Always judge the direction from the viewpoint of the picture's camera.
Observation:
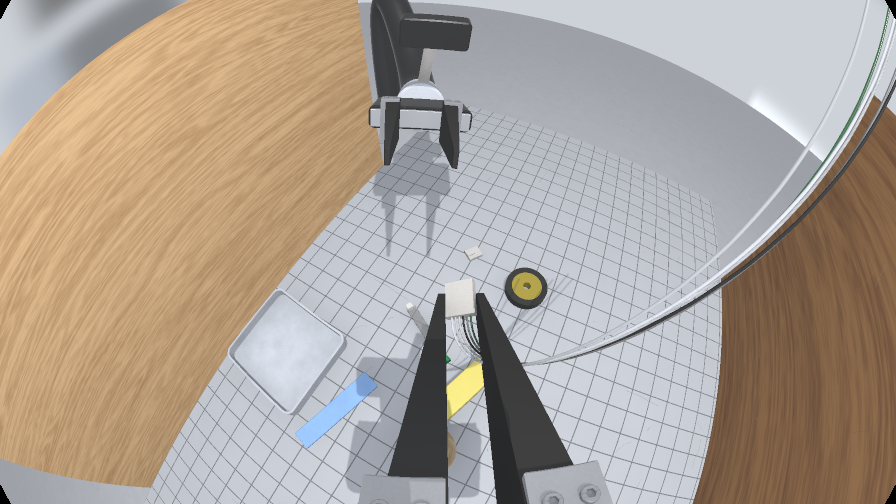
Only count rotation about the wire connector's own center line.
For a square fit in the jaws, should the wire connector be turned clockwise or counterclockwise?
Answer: clockwise
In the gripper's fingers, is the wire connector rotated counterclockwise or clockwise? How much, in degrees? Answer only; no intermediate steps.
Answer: counterclockwise, 24.8°
